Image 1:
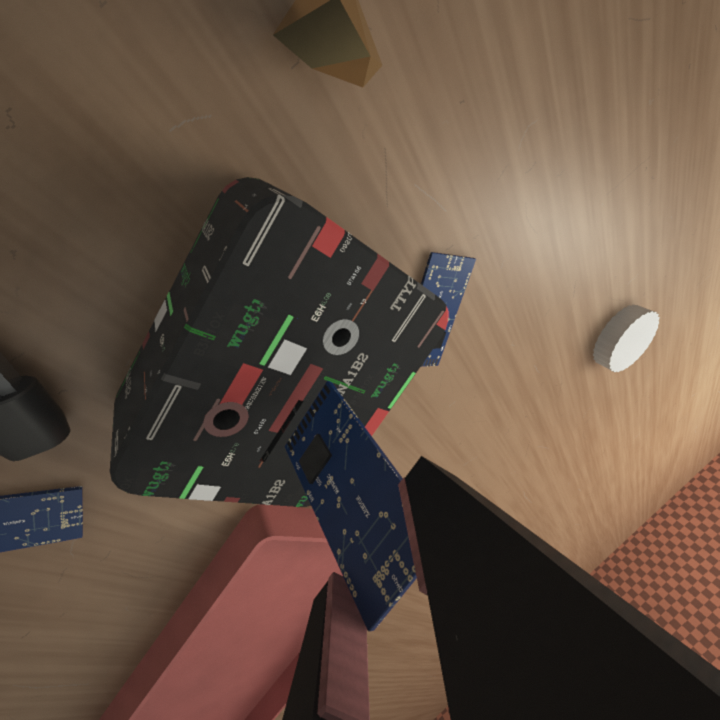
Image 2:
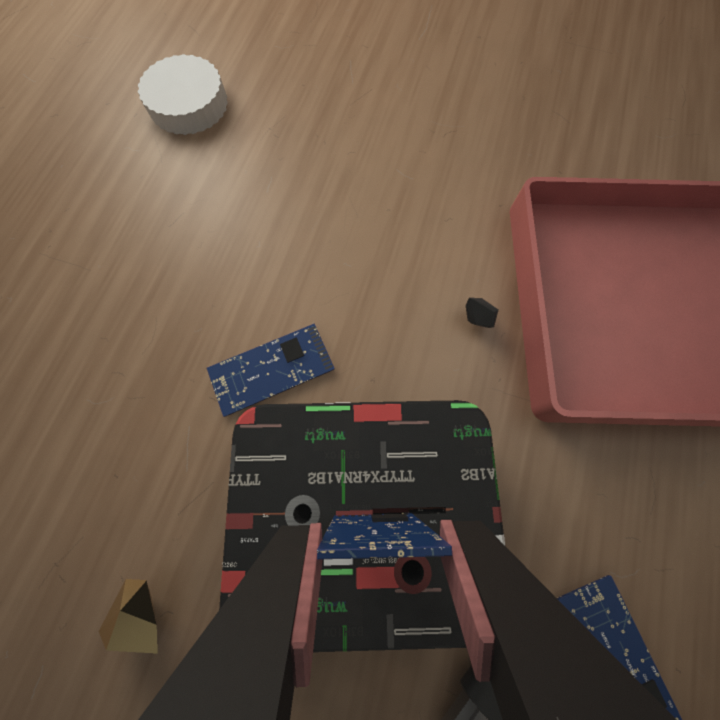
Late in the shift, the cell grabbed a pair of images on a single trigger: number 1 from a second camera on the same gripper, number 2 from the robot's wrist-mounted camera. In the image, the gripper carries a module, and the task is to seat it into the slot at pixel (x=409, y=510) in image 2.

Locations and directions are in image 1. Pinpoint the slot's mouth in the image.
[281, 431]

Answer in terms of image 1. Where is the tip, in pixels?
[307, 414]

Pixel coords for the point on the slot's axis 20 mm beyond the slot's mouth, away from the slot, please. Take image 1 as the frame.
[303, 479]

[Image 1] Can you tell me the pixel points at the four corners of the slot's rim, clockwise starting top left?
[298, 399], [303, 401], [264, 462], [259, 461]

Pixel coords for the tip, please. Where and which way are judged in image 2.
[373, 517]

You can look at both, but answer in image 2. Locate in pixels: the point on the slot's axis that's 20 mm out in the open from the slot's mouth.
[418, 518]

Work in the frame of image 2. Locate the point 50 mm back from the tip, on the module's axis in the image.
[384, 550]

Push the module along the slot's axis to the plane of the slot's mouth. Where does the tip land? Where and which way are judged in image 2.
[372, 514]

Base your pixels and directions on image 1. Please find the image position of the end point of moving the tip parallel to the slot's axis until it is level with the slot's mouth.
[298, 399]

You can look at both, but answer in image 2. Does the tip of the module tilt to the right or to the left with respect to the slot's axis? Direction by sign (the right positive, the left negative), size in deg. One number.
0

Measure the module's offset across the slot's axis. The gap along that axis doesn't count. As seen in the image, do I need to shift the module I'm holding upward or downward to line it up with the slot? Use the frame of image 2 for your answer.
upward

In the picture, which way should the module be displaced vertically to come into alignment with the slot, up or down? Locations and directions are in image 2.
Up

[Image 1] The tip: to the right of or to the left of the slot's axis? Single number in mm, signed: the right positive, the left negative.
8.9
